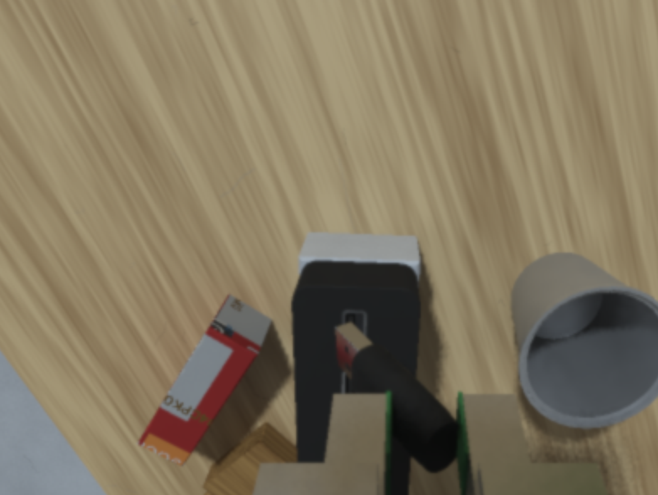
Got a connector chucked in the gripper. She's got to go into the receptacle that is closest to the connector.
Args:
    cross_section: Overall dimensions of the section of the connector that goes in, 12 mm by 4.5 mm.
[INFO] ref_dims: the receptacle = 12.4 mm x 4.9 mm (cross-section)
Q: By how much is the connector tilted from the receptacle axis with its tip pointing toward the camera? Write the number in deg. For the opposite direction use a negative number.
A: 6

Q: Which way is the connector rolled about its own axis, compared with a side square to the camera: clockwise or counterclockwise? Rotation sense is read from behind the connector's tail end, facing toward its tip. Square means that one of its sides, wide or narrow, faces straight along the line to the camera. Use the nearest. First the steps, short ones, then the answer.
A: Across its tip, its midline runs from (336, 346) to (352, 341)
Square to the camera, that would run from (337, 349) to (350, 337)
So it's rolled about 31° clockwise
So: Clockwise

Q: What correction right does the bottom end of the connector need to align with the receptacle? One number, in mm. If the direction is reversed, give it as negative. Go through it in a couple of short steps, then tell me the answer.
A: Tip at (344, 343), receptacle at (354, 333)
Gap along the axis ≈ 12.6 mm
Pushed straight in, it lands at (347, 323)
Its miss has a component of 8.3 px left
Scale that way ≈ 3.69 px/mm
Offset = 8.3 / 3.69 = 2.2 mm
So: 2.2

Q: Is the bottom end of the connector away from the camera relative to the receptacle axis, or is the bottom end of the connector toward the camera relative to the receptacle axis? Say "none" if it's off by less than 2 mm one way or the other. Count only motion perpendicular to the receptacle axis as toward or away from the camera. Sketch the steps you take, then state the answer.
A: Tip at (344, 343), receptacle at (354, 333)
Gap along the axis ≈ 12.6 mm
Pushed straight in, it lands at (347, 323)
Its miss has a component of 9.7 px toward the camera
Scale that way ≈ 3.34 px/mm
Offset = 9.7 / 3.34 = 2.9 mm
So: Toward

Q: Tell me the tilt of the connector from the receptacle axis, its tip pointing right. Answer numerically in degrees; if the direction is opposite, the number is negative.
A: -33
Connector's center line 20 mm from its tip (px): (385, 387)
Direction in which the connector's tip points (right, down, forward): [-0.54, -0.52, 0.66]
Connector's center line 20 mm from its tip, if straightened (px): (339, 382)
